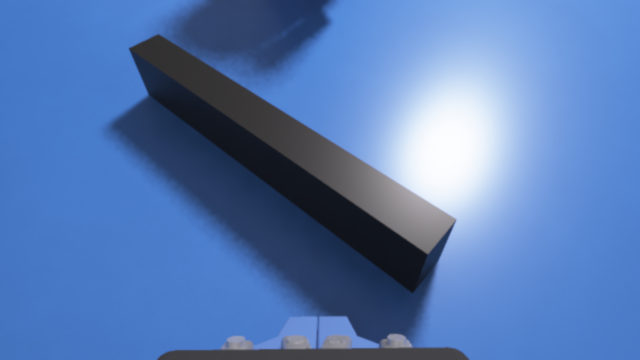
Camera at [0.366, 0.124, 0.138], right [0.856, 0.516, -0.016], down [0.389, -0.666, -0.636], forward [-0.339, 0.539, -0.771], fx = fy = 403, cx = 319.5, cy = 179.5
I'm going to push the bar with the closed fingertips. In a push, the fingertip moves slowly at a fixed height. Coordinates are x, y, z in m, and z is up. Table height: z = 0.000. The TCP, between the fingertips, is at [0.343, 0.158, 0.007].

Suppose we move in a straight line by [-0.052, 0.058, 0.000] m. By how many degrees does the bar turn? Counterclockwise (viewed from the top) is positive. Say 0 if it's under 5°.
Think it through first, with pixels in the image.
The push goes from [318, 343] to [284, 164].
In the image, it goes mostly up.
The center of mass is at [263, 141]. Projected to the push's height, it's at [265, 153].
The push's line passes right of the center of mass.
Pushing up, right of the center of mass, turns it counterclockwise.
Answer: 14

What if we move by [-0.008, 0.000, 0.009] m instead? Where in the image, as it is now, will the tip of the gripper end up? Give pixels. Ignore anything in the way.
[294, 319]
